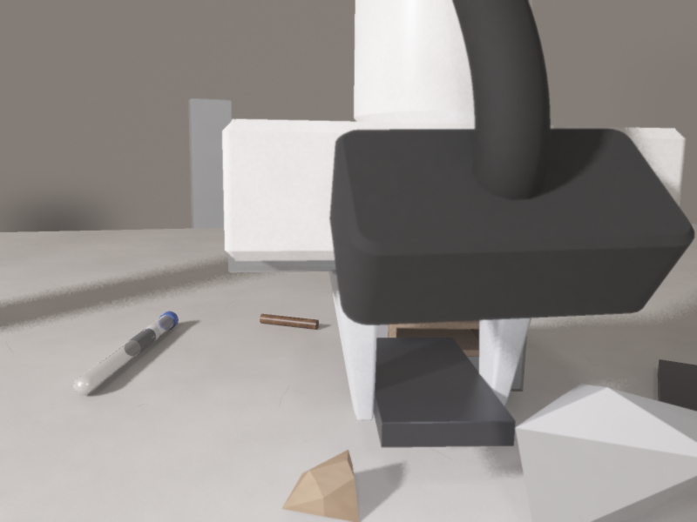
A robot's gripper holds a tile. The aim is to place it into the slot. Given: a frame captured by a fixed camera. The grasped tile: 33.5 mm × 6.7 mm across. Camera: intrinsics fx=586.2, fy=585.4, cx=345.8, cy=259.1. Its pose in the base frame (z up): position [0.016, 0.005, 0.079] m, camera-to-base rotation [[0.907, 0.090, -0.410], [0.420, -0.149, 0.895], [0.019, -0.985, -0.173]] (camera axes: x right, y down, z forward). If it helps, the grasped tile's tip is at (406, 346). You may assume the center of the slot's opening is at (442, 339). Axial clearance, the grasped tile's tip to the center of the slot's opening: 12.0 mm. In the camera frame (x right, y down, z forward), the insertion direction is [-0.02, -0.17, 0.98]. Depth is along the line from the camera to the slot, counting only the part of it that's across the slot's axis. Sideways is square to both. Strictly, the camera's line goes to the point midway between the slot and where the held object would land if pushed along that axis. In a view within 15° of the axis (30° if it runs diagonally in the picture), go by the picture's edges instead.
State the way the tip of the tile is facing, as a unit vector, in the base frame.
[-0.46, 0.89, 0.00]

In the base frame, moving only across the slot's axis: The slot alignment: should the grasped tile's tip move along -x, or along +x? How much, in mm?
+x, 14 mm

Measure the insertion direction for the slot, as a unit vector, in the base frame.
[-0.44, 0.90, 0.00]

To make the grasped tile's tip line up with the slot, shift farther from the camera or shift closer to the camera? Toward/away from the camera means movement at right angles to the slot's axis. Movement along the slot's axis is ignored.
Farther

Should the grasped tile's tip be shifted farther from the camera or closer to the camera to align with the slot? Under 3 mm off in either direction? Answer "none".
Farther

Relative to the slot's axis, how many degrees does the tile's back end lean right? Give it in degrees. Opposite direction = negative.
2

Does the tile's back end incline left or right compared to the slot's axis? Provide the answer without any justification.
Right

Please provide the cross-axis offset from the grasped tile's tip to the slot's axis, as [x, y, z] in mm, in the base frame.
[13.6, 6.6, -1.1]

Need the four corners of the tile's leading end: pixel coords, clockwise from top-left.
(361, 337), (452, 337), (451, 354), (360, 355)

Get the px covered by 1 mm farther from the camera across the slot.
2.5

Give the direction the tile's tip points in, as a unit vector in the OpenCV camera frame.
[-0.05, -0.17, 0.98]

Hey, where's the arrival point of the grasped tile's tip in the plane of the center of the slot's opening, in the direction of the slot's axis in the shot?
(403, 336)

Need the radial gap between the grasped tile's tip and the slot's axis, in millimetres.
15 mm
